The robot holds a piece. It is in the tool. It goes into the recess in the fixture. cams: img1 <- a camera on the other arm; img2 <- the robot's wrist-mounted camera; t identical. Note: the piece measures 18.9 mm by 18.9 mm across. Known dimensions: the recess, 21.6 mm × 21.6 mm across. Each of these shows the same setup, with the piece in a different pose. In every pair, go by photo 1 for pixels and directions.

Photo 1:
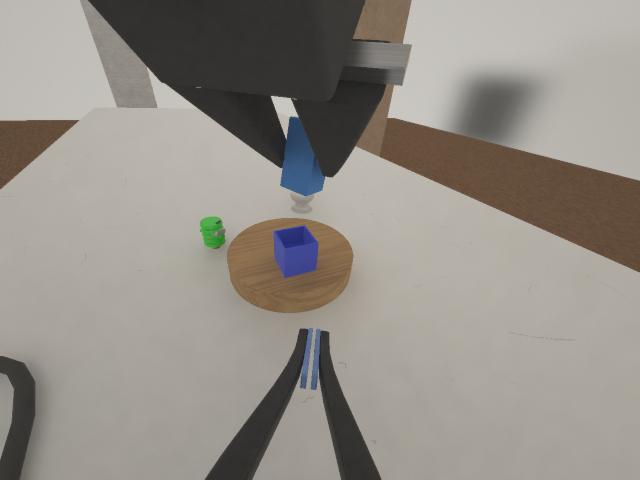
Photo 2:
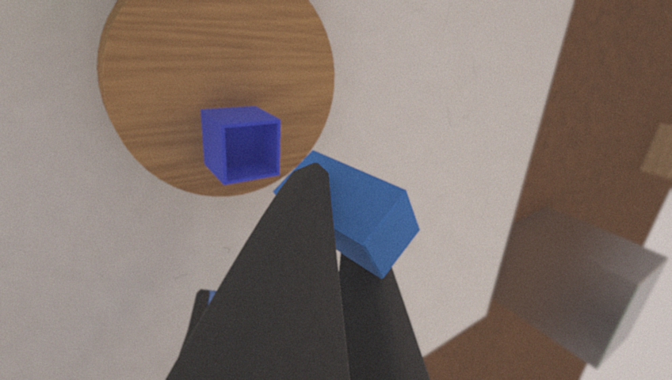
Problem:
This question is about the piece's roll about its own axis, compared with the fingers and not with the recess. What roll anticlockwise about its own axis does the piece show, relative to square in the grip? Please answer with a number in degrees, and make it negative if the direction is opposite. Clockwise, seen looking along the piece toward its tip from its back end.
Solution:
-11.2
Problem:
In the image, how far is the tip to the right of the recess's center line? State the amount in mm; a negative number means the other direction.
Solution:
3
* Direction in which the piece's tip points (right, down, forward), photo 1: [-0.21, 0.84, 0.49]

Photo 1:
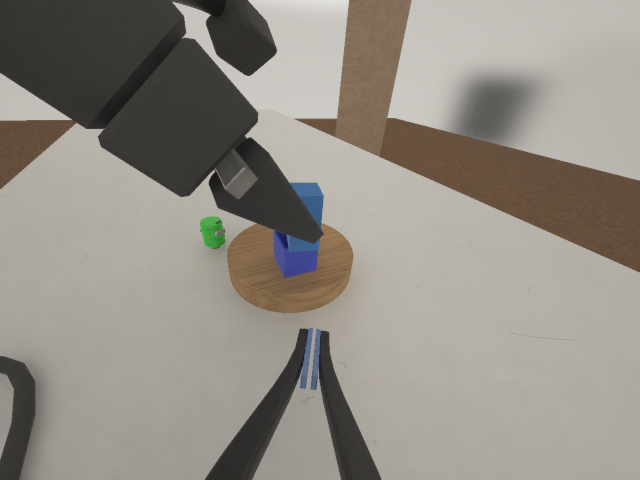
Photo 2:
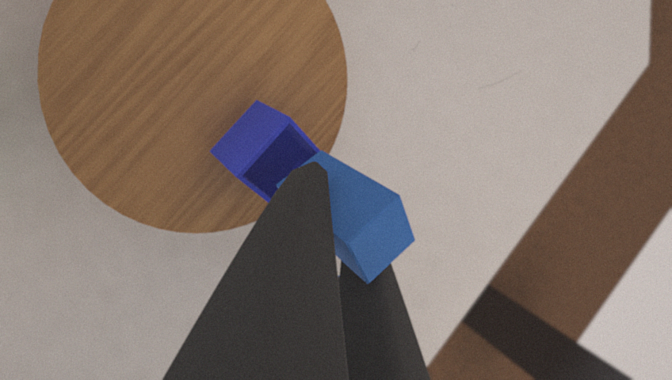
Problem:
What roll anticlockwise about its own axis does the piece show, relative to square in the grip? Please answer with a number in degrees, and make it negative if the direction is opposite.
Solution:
-16.0
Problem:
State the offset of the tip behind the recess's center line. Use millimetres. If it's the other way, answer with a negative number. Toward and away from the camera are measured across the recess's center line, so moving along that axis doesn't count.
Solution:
-9
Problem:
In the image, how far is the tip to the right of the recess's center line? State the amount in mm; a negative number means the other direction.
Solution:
5
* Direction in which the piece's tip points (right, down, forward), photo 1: [-0.07, 0.82, 0.56]
